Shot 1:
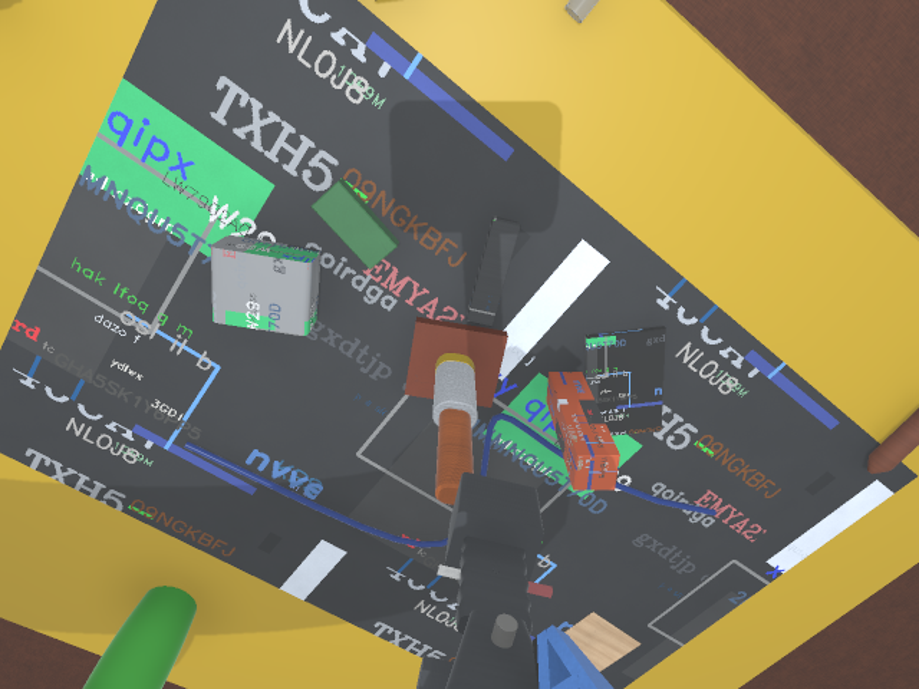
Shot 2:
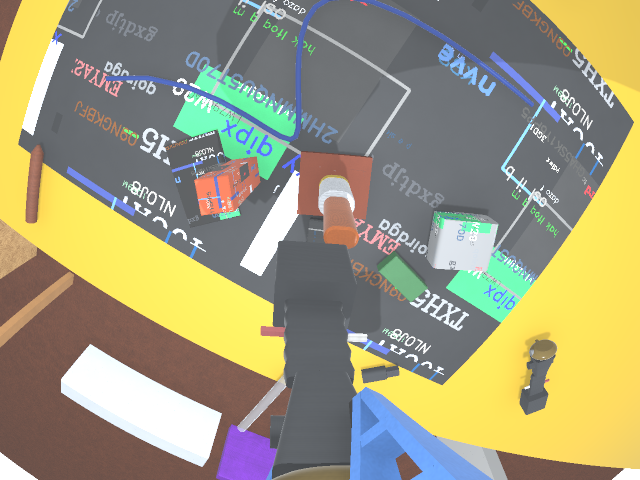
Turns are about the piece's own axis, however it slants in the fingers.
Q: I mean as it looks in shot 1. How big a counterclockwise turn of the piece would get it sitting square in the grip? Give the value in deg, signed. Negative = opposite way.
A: -30
